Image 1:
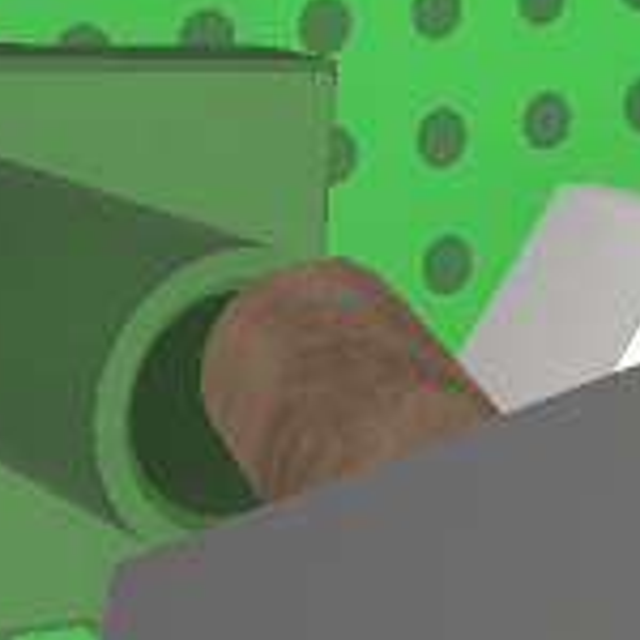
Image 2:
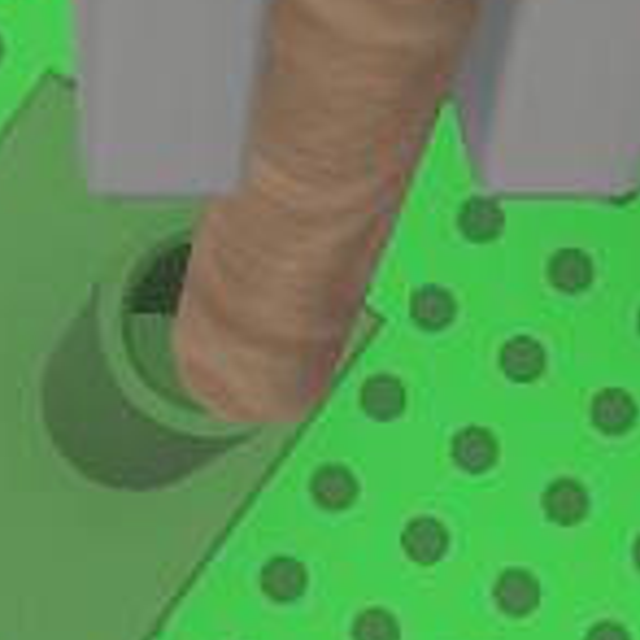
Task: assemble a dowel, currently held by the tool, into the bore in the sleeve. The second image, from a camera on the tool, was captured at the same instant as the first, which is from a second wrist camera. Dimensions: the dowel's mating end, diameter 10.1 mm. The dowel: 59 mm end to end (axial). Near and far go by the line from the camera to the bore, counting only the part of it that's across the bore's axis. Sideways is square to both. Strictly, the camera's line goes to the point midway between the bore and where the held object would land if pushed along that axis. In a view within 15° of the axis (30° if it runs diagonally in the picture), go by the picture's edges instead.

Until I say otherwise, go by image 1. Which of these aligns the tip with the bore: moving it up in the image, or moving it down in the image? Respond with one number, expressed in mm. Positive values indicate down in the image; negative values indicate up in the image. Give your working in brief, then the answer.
Tip at (309, 362), bore at (240, 406)
Gap along the axis ≈ 4.1 mm
Pushed straight in, it lands at (263, 344)
Its miss has a component of 66.4 px up in the image
Scale that way ≈ 22.14 px/mm
Offset = 66.4 / 22.14 = 3.0 mm
Final answer: 3.0
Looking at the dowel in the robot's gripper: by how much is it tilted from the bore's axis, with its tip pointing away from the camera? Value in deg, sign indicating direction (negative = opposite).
6
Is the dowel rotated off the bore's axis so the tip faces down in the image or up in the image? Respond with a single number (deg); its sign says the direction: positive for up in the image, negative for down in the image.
16
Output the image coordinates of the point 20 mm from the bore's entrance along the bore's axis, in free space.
(483, 512)
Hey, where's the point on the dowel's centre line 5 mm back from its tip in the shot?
(344, 409)
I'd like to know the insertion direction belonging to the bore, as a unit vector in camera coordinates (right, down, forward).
[-0.57, -0.04, 0.82]
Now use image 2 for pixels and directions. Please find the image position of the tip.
(255, 348)
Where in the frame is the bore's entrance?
(215, 319)
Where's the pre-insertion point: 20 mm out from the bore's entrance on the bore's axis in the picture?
(284, 252)
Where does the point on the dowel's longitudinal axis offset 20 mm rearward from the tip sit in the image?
(307, 180)
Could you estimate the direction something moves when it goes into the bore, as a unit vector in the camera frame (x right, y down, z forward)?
[-0.06, 0.10, 0.99]
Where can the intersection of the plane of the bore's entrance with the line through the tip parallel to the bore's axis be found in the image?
(241, 359)
